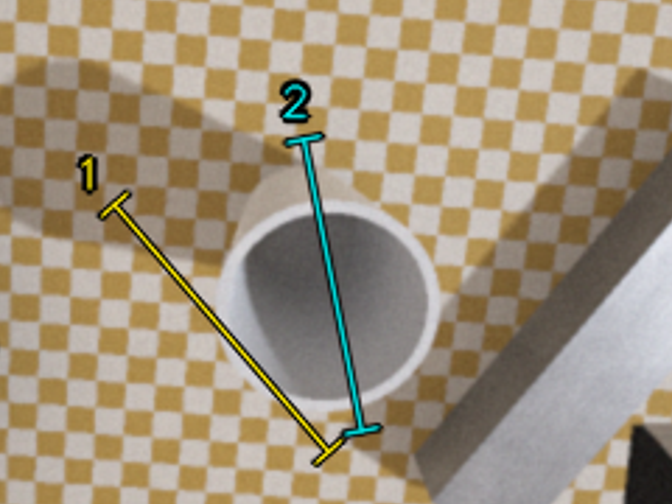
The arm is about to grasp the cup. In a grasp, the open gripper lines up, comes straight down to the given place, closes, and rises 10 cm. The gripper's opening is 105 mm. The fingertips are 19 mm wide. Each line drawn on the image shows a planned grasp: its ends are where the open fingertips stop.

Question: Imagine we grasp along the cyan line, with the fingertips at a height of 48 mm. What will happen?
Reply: It's held firmly, and lifts cleanly.
